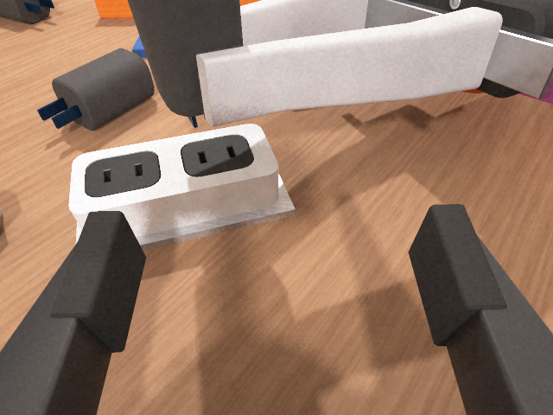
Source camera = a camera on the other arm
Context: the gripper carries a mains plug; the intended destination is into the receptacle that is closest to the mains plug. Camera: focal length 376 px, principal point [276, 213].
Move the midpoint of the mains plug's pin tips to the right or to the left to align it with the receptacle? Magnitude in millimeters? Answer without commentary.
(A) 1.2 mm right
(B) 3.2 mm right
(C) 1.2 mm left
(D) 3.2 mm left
A

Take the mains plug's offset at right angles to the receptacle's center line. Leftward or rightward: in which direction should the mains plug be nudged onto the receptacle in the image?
Rightward

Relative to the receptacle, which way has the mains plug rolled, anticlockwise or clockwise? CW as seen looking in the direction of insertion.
anticlockwise

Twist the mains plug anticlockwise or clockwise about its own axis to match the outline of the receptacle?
clockwise

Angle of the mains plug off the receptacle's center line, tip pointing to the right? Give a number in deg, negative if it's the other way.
+2

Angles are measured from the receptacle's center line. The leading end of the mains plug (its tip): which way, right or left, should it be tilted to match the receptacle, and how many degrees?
Left, 2°

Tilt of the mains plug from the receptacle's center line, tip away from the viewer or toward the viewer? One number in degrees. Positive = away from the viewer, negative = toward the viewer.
+11

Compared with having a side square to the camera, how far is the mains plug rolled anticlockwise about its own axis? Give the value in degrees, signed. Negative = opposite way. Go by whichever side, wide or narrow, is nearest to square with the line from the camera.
+16
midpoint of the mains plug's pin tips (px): [208, 117]
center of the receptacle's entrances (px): [216, 154]
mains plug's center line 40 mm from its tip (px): [188, 21]
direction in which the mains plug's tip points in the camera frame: [-0.01, 0.50, 0.87]
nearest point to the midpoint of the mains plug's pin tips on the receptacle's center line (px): [210, 115]
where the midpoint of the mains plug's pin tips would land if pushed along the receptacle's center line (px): [214, 155]
